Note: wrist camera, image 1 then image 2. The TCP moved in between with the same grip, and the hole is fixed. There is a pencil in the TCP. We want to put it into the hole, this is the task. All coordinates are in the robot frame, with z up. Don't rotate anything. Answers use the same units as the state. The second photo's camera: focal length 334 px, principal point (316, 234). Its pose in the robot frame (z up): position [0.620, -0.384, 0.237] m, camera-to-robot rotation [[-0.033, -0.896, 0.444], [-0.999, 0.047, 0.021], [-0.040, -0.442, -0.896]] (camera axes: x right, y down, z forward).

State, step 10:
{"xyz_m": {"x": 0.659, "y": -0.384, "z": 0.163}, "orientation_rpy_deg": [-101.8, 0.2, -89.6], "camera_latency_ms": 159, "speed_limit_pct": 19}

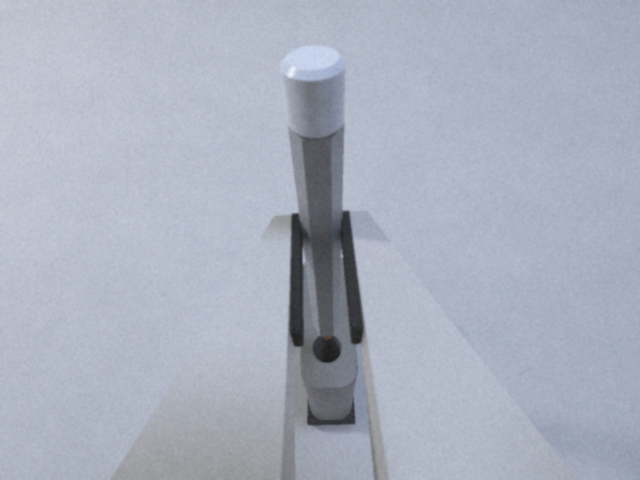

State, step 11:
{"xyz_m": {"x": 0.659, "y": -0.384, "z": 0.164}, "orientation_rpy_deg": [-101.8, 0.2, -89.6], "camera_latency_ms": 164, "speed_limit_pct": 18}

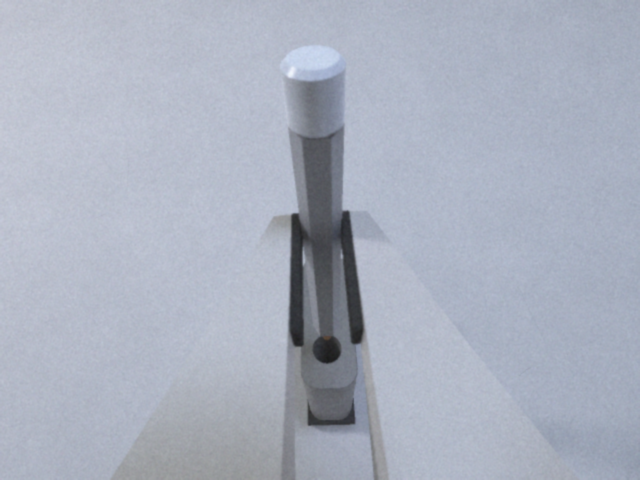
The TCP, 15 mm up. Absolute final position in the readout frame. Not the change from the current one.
{"x": 0.659, "y": -0.384, "z": 0.179}
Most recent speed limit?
18%
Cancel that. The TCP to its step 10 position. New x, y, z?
{"x": 0.659, "y": -0.384, "z": 0.163}
